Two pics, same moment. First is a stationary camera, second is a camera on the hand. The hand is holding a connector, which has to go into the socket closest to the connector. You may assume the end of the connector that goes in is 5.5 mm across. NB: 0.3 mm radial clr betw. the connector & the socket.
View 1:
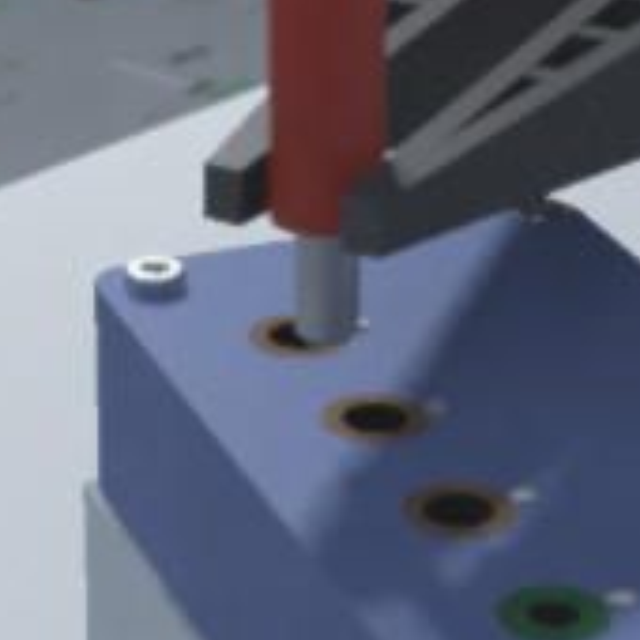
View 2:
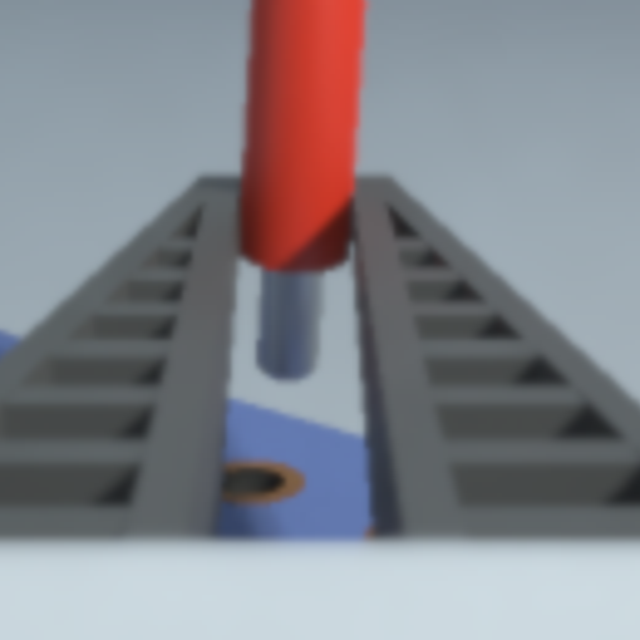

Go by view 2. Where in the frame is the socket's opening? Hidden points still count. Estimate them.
[250, 481]
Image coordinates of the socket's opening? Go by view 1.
[374, 418]
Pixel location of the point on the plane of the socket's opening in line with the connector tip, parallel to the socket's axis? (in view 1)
[325, 425]
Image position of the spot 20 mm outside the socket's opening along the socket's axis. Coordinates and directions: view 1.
[381, 209]
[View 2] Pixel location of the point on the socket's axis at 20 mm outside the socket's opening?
[250, 257]
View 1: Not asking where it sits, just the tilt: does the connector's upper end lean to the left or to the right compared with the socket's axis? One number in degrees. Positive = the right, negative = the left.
-1
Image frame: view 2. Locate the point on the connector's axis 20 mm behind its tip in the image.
[299, 154]
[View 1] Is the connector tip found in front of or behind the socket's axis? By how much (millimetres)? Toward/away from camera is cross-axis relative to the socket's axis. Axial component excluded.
2 mm in front
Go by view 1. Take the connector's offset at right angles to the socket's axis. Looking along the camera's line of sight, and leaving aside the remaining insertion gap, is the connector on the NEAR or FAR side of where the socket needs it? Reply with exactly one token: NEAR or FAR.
NEAR
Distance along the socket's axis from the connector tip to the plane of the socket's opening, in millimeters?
9 mm
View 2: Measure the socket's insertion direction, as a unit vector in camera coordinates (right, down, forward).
[0.00, 0.99, 0.11]
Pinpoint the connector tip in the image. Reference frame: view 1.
[327, 338]
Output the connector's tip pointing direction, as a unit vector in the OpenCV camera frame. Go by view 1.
[0.05, 0.88, 0.47]
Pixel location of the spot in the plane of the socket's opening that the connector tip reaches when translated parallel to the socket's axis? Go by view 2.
[286, 466]
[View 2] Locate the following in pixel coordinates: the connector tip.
[286, 373]
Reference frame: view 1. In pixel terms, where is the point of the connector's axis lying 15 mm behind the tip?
[327, 172]
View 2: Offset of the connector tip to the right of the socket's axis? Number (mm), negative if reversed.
3
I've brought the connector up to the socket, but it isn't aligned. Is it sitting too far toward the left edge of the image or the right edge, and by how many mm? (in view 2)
The right edge, 3 mm
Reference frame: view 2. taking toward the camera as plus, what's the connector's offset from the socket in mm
-3 mm
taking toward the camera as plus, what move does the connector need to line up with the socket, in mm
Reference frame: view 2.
+3 mm
